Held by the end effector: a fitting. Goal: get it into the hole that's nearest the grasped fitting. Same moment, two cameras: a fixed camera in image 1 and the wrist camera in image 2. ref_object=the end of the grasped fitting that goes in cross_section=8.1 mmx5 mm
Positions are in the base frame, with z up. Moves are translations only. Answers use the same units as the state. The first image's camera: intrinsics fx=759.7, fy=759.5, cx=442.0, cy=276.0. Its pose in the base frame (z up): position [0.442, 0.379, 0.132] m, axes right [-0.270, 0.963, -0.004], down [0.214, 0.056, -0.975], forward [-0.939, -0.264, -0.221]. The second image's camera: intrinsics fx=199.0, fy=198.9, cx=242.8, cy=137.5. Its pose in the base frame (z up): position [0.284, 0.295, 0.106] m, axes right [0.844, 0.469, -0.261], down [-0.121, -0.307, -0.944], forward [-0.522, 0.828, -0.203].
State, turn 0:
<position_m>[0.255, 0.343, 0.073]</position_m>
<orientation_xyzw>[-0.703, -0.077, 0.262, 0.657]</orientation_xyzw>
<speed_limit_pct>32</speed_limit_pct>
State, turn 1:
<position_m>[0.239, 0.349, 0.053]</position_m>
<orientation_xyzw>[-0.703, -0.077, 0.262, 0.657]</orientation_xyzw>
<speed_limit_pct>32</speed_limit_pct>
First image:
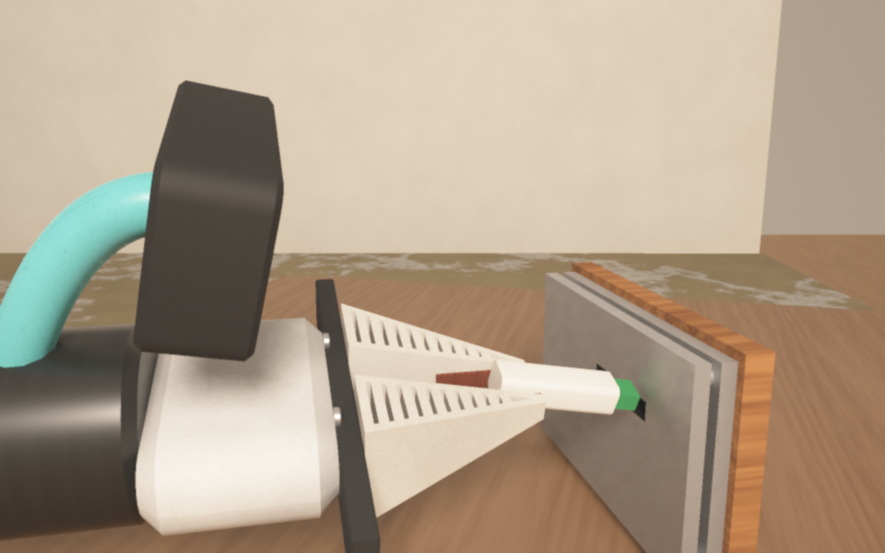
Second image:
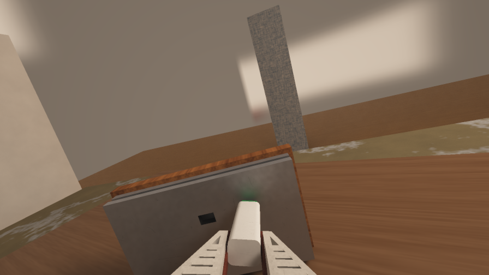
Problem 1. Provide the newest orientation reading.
[-0.703, -0.077, 0.262, 0.657]

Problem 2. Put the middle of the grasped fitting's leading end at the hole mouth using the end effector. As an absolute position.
[0.238, 0.351, 0.049]

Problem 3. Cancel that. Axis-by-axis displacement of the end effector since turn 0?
[-0.016, 0.006, -0.020]
